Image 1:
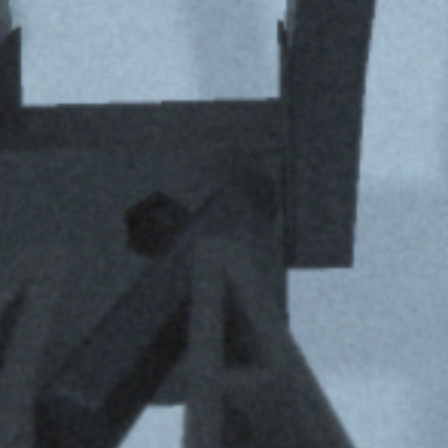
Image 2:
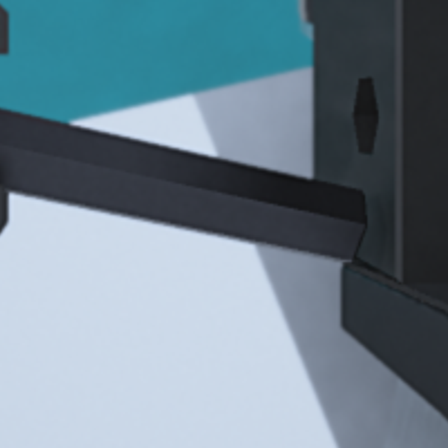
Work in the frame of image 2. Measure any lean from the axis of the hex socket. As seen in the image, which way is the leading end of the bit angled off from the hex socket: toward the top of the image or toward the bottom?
bottom
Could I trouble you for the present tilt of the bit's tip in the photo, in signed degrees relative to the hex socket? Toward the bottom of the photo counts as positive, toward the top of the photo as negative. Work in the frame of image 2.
+13°
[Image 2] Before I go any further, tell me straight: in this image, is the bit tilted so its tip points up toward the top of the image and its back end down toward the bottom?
No
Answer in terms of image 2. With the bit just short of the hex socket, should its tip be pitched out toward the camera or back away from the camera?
Out toward the camera
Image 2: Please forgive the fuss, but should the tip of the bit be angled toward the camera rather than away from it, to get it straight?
Yes
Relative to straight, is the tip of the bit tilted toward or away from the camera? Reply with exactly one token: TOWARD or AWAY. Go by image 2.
AWAY
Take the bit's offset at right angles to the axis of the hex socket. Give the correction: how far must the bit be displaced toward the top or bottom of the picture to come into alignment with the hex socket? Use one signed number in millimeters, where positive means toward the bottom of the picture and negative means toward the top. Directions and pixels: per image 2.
-10 mm
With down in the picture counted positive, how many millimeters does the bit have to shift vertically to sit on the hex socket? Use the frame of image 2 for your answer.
-10 mm
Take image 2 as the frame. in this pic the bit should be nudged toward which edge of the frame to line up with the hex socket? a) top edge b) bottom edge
a
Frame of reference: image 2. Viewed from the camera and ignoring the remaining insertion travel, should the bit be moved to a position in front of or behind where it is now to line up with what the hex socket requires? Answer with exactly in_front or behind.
behind
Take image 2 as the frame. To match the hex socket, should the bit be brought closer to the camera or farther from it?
Farther
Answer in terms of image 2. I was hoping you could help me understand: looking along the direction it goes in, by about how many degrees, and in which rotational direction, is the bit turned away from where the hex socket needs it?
10° counterclockwise
